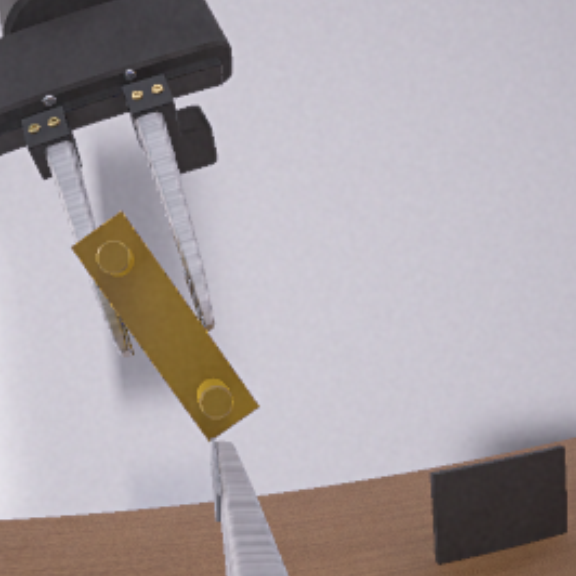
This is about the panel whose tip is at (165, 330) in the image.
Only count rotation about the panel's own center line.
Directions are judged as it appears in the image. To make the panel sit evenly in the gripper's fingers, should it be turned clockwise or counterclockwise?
Clockwise
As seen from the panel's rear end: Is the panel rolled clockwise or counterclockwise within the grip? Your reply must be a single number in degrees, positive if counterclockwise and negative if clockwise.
-18
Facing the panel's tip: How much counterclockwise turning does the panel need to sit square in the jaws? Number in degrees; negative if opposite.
-18
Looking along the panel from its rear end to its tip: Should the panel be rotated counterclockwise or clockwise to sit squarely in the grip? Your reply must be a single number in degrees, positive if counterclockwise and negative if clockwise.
+18
